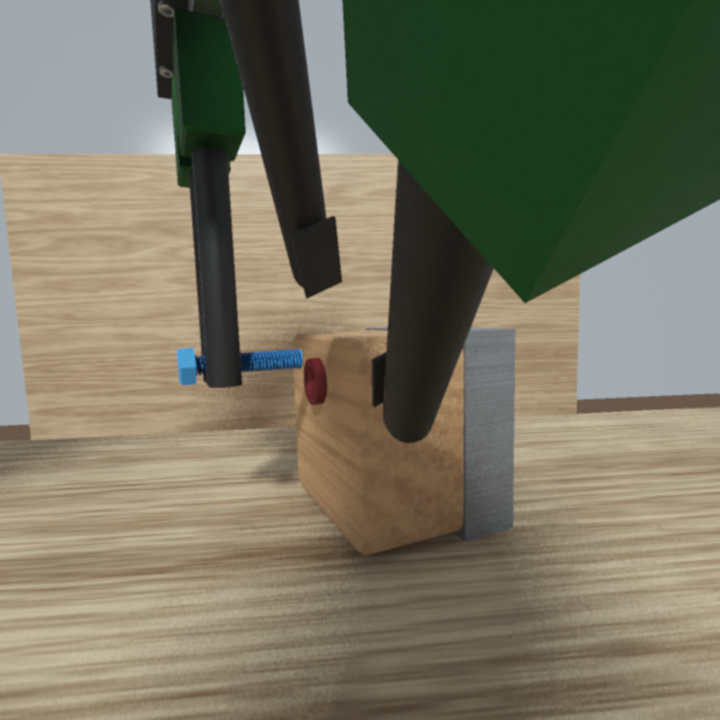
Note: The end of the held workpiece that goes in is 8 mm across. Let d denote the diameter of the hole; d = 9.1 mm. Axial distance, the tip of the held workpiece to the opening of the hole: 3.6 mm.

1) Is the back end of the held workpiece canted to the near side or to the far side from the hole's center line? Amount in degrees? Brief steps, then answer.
If it were straight, the held workpiece would be seen about 74° from end-on
It's seen about 74° from end-on
Its back end leans 74 - 74 = 0°
Answer: 0°
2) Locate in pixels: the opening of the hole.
(310, 381)
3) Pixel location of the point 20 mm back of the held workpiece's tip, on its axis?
(248, 362)
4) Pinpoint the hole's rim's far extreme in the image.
(306, 381)
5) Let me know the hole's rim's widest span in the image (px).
23
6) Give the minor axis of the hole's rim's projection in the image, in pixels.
7
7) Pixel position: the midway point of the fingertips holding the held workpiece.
(221, 382)
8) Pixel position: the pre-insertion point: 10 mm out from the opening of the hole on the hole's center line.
(285, 383)
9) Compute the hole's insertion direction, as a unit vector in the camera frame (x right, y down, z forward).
[0.91, -0.07, 0.40]
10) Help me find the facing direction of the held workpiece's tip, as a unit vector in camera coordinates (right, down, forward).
[0.91, -0.07, 0.40]
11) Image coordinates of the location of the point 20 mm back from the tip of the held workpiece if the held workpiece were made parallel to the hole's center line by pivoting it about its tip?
(248, 362)
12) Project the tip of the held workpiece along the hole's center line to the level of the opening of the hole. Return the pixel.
(309, 358)
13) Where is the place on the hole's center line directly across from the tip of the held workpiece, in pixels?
(301, 382)
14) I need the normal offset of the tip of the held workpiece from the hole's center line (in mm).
9.4
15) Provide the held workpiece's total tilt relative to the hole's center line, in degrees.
0
